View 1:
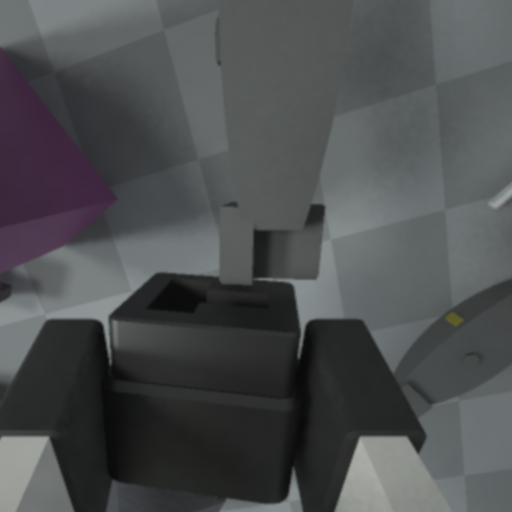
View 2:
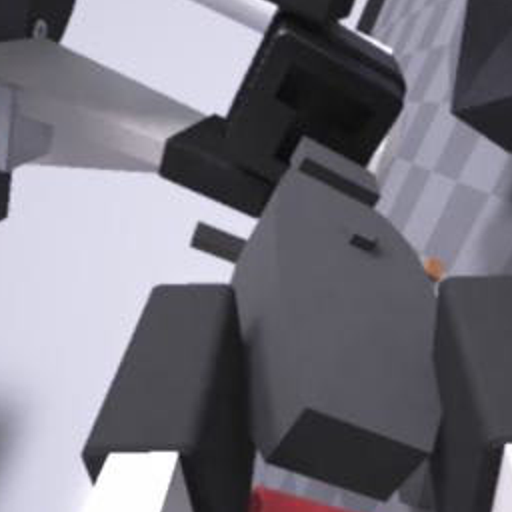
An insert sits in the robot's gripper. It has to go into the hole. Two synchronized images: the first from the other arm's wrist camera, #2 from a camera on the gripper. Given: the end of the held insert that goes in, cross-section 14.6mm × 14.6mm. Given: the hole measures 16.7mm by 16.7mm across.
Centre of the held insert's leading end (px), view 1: (270, 275)
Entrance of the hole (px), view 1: (213, 296)
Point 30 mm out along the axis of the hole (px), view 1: (225, 63)
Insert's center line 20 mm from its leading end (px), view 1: (277, 137)
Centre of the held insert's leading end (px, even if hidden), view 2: (319, 186)
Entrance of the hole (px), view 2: (311, 128)
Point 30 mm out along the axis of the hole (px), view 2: (306, 203)
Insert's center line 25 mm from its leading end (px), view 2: (326, 254)
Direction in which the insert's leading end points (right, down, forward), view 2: [-0.06, -0.54, 0.84]
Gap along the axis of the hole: 0.23 cm
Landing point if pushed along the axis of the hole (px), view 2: (319, 181)
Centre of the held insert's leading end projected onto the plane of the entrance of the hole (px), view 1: (268, 289)
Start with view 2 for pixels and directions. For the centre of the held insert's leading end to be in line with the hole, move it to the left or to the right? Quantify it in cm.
0.19 cm left
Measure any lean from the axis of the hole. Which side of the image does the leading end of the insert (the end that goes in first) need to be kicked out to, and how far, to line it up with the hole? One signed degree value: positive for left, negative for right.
-3°
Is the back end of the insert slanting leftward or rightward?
It slants rightward.
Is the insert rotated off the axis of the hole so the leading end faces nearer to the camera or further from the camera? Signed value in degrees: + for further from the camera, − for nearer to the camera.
1
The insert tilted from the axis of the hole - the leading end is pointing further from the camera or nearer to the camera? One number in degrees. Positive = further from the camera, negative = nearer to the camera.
1
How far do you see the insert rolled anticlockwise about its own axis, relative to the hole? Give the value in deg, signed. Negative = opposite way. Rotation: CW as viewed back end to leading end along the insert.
0
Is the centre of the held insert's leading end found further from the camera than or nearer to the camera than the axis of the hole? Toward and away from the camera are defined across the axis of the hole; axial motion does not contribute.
Further
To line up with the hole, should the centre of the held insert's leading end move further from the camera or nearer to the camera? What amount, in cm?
1.01 cm nearer
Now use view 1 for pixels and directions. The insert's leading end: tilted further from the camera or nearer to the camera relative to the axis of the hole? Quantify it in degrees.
2° nearer
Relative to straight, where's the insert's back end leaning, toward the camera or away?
It's leaning away from the camera.
